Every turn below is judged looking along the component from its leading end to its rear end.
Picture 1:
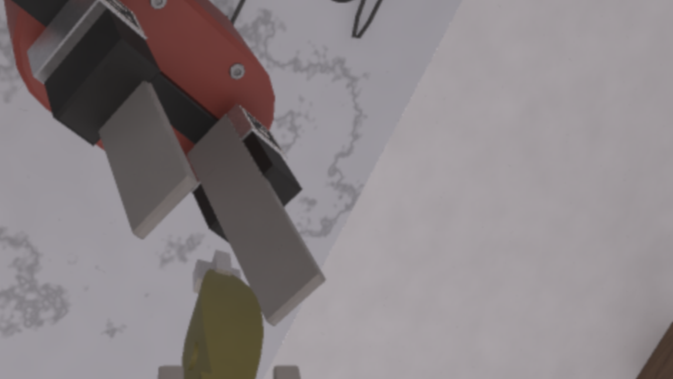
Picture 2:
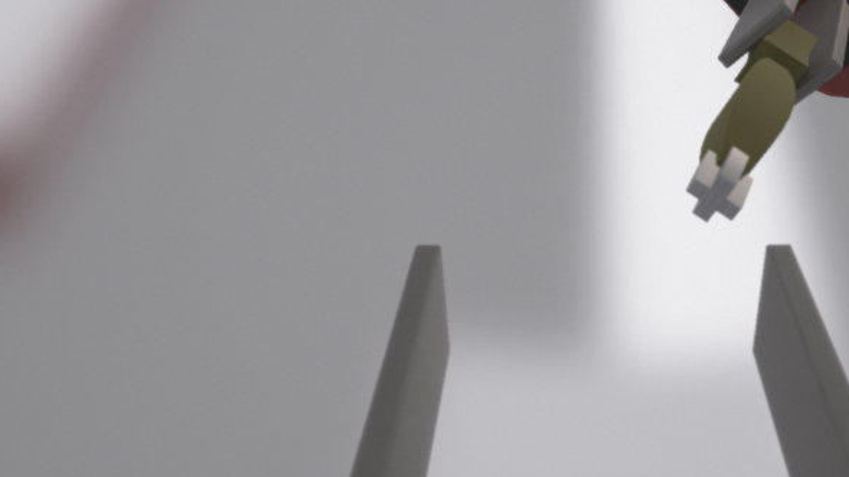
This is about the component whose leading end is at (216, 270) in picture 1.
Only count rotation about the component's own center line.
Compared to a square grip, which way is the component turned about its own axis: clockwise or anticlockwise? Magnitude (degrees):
15.7° anticlockwise
